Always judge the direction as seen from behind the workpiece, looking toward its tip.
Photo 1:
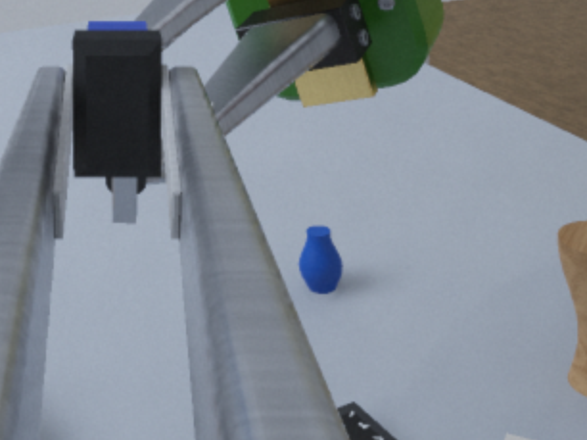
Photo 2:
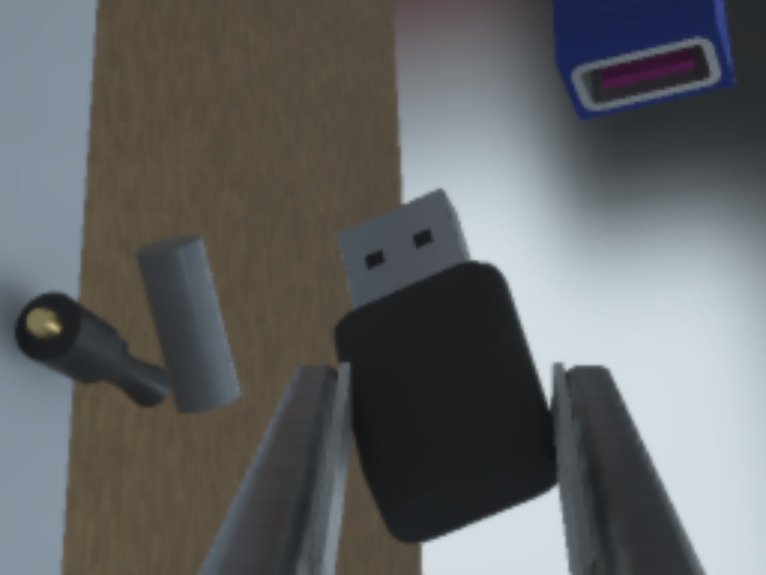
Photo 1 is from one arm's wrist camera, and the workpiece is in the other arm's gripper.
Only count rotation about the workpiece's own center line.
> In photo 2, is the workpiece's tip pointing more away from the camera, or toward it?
Away
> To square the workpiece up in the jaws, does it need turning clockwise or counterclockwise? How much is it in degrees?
Clockwise, 21.6 degrees
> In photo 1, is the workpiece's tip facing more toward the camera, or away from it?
Toward
